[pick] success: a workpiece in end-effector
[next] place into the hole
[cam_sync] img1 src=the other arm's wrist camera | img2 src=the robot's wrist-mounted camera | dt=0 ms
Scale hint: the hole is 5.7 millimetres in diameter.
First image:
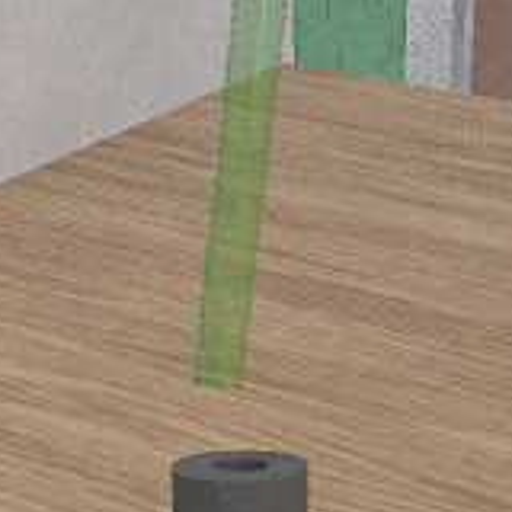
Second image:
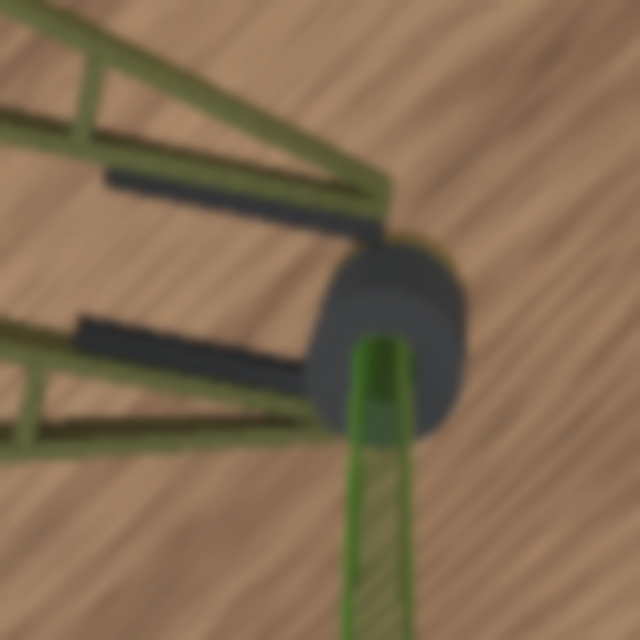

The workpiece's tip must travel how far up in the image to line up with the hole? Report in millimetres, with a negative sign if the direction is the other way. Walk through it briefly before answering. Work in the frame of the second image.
Tip at [382, 359], hole at [384, 370]
Gap along the axis ≈ 8.0 mm
Pushed straight in, it lands at [385, 344]
Its miss has a component of 25.4 px up in the image
Scale that way ≈ 11.84 px/mm
Offset = 25.4 / 11.84 = 2.1 mm
So: -2.1
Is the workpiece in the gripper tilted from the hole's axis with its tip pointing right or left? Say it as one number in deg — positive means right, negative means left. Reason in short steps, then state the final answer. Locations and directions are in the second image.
Tip at [382, 359]
50 mm back along its center line: [378, 580]
If it were straight, that would be at [360, 478]
The difference has a component of 17.6 px right
At about 14.73 px/mm, that's 17.6 / 14.73 = 1.2 mm
Its rear end leans asin(1.2 / 50) = 1° that way, so its tip points left
So: -1
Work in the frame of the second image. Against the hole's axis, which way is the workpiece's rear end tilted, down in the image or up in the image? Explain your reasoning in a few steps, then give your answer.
Tip at [382, 359]
50 mm back along its center line: [378, 580]
If it were straight, that would be at [360, 478]
The difference has a component of 103.3 px down in the image
At about 14.46 px/mm, that's 103.3 / 14.46 = 7.1 mm
Its rear end leans asin(7.1 / 50) = 8° that way, so its tip points up in the image
So: Down
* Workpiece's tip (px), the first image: [216, 384]
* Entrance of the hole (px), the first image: [240, 465]
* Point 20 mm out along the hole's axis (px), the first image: [236, 255]
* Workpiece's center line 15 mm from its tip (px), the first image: [234, 223]
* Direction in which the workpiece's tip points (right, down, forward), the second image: [0.01, -0.41, 0.91]
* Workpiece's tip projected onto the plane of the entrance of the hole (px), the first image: [218, 466]
